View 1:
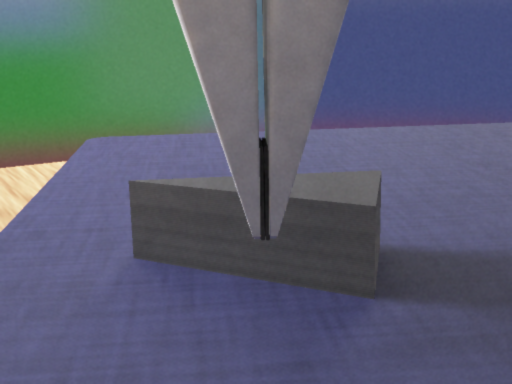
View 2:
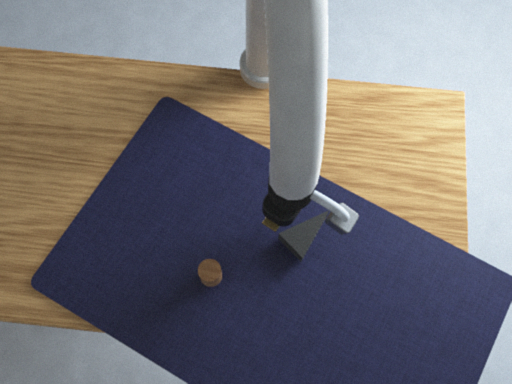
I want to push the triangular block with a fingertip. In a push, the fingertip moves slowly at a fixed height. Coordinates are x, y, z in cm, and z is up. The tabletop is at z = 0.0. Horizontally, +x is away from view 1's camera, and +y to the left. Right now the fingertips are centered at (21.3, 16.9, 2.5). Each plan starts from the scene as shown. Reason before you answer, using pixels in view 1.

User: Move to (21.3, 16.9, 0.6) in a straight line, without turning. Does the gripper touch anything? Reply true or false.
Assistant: Path of the gripper's tip: (264, 232) to (265, 292)
Height above the table: 2.5 cm to 0.6 cm
Nothing is in the way.
Answer: false

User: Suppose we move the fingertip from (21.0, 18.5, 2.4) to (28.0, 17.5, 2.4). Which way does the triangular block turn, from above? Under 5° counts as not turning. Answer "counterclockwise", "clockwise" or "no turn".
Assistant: Center of mass: (291, 225)
Path: (209, 238) to (246, 185)
Looking along the push, its line passes 1.9 cm left of the center of mass.
Pushing on the left turns it clockwise.
Answer: clockwise

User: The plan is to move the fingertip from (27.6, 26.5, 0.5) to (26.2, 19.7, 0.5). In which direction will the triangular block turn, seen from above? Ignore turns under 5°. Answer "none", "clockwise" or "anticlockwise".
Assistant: Center of mass: (291, 225)
Path: (15, 239) to (188, 246)
The line of the push goes through the center of mass.
That leaves almost no lever to turn it.
Answer: none

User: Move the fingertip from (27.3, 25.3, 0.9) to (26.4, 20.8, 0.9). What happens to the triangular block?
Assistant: Center of mass: (291, 225)
Path: (43, 232) to (159, 237)
The line of the push goes through the center of mass.
That leaves almost no lever to turn it.
Answer: It slides along with almost no turn.

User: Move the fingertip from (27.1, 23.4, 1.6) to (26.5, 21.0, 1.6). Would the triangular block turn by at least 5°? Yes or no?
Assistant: Center of mass: (291, 225)
Path: (90, 215) to (152, 217)
Looking along the push, its line passes 0.1 cm right of the center of mass.
That leaves almost no lever to turn it.
Answer: No
